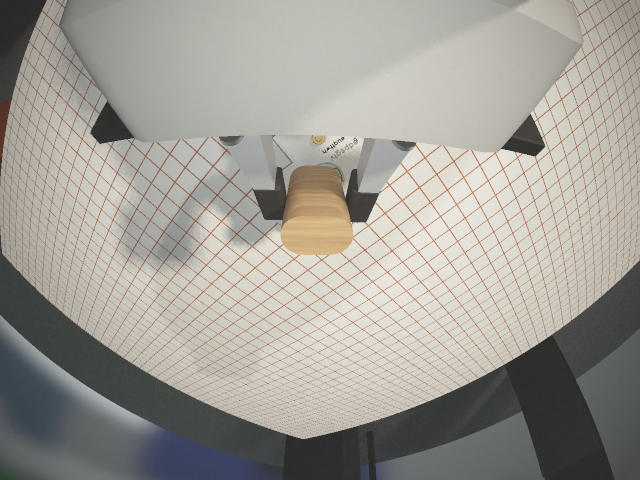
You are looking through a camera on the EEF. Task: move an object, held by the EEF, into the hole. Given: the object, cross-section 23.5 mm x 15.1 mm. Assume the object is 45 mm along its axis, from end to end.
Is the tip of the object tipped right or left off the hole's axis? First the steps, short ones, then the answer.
Tip at [315, 181]
30 mm back along its center line: [316, 212]
If it were straight, that would be at [312, 211]
The difference has a component of 3.5 px right
At about 2.73 px/mm, that's 3.5 / 2.73 = 1.3 mm
Its rear end leans asin(1.3 / 30) = 2° that way, so its tip points left
Final answer: left

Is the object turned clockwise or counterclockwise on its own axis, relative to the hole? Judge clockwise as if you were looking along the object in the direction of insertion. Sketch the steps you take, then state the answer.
Across its tip, its midline runs from [290, 180] to [340, 181]
Matched to the hole, that would run from [295, 194] to [335, 166]
So it's rolled about 38° clockwise
Final answer: clockwise

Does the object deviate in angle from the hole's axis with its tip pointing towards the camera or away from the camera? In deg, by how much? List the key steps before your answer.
If it were straight, the object would be seen about 22° from end-on
It's seen about 23° from end-on
Its rear end leans 23 - 22 = 1° away from the camera, so its tip points towards the camera
Final answer: towards, 1°

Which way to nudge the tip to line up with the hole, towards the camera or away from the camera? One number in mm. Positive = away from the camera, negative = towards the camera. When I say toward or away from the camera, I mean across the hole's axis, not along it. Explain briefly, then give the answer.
Tip at [315, 181], hole at [319, 184]
Gap along the axis ≈ 4.4 mm
Pushed straight in, it lands at [315, 177]
Its miss has a component of 6.8 px towards the camera
Scale that way ≈ 1.93 px/mm
Offset = 6.8 / 1.93 = 3.5 mm
Final answer: 3.5

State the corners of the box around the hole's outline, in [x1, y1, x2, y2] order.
[296, 164, 342, 203]

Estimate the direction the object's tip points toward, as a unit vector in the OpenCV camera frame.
[-0.03, -0.57, 0.82]
